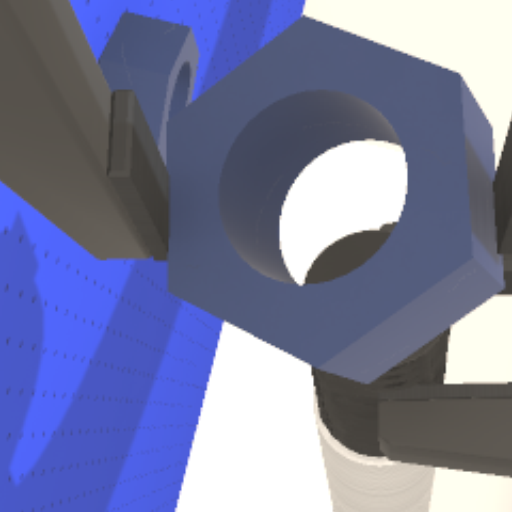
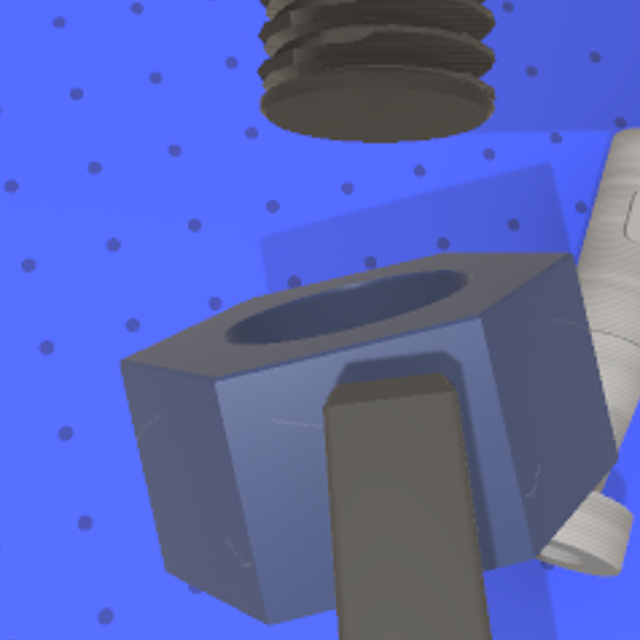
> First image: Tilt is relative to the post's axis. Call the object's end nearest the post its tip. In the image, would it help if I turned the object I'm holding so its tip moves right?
No

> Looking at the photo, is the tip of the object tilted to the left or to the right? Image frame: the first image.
To the right.

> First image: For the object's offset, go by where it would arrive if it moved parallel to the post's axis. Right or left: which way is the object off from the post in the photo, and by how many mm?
Left, 1.9 mm

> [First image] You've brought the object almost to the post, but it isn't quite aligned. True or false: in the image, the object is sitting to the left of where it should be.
True

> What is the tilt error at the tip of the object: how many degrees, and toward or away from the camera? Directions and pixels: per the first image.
13° away from the camera

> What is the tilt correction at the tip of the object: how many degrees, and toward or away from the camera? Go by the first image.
13° toward the camera

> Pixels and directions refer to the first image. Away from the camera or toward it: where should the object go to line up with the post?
Toward it
